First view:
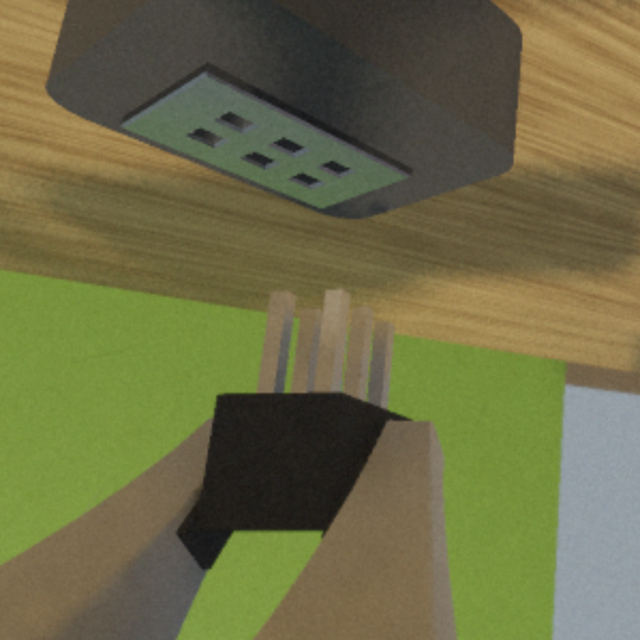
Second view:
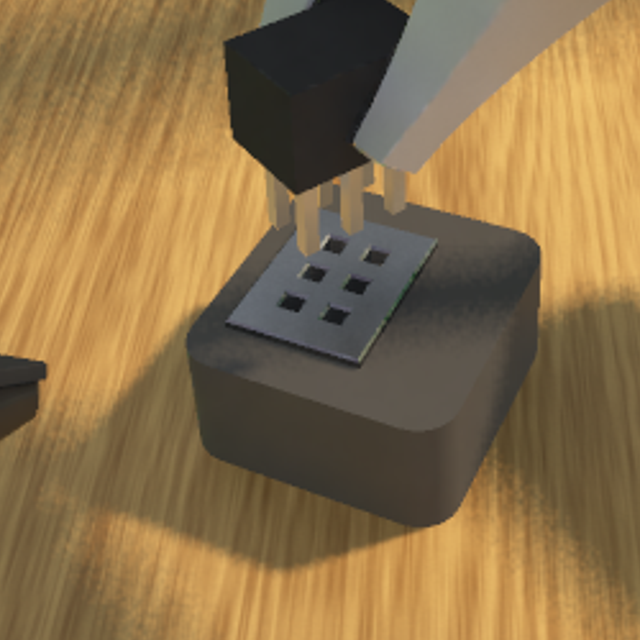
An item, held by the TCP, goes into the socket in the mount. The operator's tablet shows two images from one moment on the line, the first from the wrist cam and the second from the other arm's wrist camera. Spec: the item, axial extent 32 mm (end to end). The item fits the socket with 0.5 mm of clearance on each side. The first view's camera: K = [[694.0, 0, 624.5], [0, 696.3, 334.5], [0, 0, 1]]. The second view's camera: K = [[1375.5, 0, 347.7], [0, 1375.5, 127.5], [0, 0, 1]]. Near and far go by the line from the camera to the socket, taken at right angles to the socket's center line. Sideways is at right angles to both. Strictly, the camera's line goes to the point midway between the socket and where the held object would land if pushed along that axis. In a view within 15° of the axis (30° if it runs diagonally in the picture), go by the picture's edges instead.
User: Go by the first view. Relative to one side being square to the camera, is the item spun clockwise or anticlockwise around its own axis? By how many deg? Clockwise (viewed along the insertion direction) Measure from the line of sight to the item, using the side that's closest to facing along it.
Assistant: Anticlockwise, 28°

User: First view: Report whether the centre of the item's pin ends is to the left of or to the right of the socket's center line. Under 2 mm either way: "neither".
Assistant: Right

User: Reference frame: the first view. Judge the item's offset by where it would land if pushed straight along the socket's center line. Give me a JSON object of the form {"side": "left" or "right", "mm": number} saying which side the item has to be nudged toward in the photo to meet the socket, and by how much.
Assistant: {"side": "left", "mm": 11.9}

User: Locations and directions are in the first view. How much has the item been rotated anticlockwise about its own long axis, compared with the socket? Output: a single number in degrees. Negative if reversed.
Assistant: -29

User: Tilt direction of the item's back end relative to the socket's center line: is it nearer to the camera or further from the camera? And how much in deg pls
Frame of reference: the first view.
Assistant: Nearer, 1°

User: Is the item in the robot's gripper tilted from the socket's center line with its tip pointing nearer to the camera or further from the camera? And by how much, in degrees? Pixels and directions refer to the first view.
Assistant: Further, 1°
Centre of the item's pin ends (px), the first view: (338, 309)
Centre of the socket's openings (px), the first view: (274, 154)
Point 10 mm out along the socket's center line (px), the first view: (264, 214)
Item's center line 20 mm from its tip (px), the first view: (322, 441)
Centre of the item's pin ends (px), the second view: (337, 215)
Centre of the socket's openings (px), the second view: (334, 277)
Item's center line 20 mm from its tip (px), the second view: (333, 109)
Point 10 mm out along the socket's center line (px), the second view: (331, 232)
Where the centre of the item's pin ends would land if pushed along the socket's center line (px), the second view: (344, 325)
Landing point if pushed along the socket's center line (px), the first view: (356, 170)
